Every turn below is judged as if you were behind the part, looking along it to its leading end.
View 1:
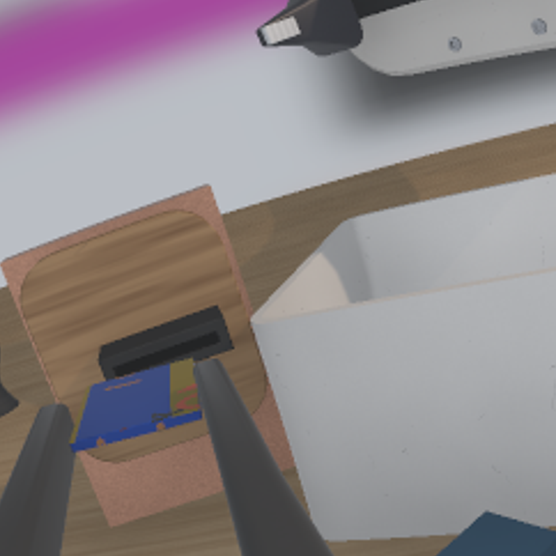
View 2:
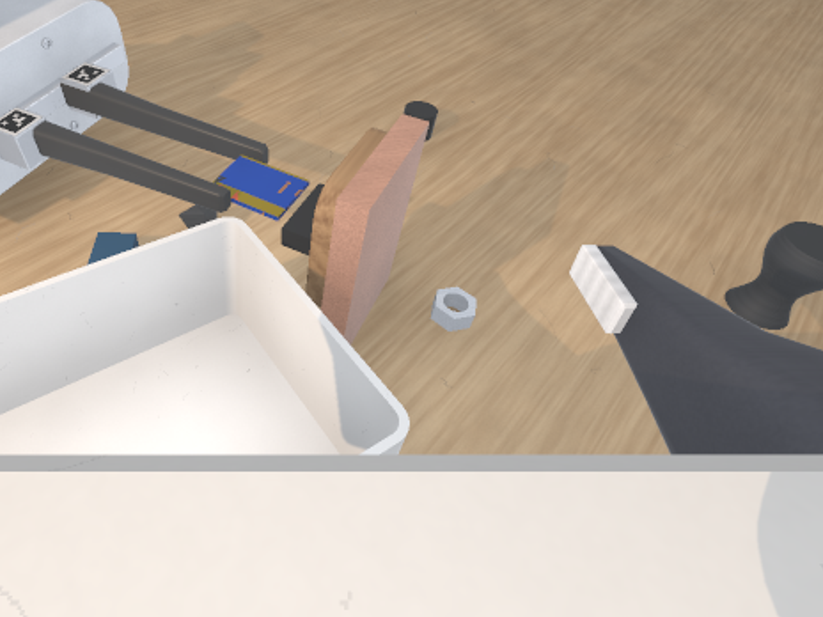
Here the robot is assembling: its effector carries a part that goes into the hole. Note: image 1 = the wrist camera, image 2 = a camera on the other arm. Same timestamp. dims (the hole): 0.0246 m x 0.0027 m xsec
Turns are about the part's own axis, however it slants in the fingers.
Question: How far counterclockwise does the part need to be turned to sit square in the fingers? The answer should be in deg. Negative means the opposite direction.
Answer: 0
